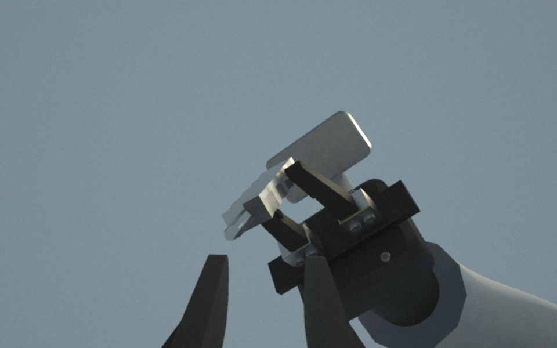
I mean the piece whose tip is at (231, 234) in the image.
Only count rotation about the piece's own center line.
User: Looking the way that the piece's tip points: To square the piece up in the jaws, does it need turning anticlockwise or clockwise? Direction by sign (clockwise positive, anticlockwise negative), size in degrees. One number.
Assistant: +6
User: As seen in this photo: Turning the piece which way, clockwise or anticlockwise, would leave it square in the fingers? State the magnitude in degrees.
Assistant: anticlockwise, 6 degrees
